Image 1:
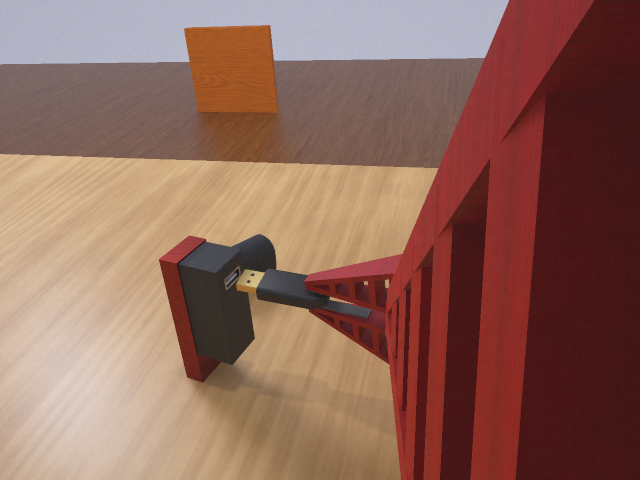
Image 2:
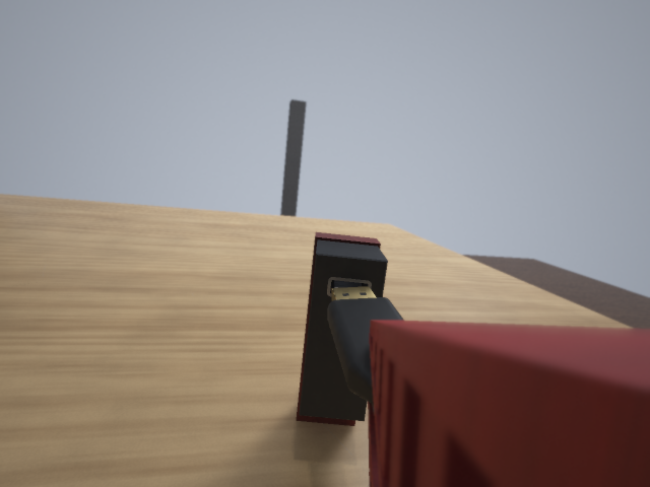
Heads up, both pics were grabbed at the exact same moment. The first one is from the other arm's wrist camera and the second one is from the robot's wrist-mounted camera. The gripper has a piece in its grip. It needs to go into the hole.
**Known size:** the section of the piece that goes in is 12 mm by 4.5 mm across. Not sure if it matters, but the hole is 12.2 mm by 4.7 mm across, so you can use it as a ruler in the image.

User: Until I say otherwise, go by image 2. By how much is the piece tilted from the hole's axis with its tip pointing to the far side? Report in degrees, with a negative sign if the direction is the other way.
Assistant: -6
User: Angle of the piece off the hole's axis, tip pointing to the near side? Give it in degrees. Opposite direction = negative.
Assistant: 6
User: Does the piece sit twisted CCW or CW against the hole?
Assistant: It sits twisted 6° CCW.
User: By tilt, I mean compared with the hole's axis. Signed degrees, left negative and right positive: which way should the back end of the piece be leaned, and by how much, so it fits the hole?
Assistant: -7°
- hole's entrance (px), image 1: (232, 277)
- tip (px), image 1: (240, 279)
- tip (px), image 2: (350, 293)
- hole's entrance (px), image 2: (349, 288)
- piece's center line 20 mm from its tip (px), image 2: (366, 324)
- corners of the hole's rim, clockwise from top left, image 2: (331, 279), (368, 283), (366, 297), (329, 293)
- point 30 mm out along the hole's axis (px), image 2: (357, 328)
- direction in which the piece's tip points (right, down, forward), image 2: [-0.14, -0.27, 0.95]
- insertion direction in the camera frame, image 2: [0.00, -0.20, 0.98]
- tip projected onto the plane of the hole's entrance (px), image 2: (349, 288)
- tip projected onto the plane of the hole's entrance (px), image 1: (232, 277)
